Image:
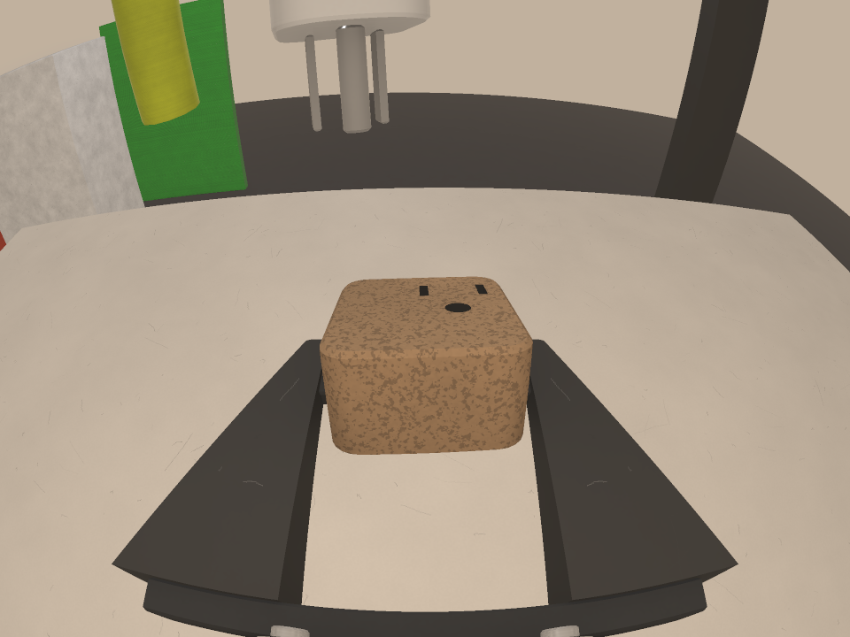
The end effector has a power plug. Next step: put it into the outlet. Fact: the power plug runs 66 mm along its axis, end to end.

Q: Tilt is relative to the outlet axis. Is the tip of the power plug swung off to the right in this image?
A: Yes.
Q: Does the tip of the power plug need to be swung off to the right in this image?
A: No.
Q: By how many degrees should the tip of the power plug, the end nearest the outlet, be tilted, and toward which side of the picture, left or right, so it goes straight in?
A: 1.7° to the left
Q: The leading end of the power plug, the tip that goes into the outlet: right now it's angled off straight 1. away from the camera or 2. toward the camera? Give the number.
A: 1
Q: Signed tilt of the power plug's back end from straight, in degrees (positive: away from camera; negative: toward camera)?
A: -9.1°
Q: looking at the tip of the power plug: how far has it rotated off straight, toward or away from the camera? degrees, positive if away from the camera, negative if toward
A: +9.1°
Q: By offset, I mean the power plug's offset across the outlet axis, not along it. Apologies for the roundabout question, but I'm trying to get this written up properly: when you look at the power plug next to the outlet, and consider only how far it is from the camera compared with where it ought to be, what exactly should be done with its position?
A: Move it farther from the camera
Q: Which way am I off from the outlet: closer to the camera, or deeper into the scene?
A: Closer to the camera.
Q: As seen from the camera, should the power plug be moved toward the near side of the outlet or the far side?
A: far
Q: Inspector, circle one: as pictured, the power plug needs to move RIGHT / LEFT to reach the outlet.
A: Right
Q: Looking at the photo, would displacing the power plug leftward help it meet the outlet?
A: No
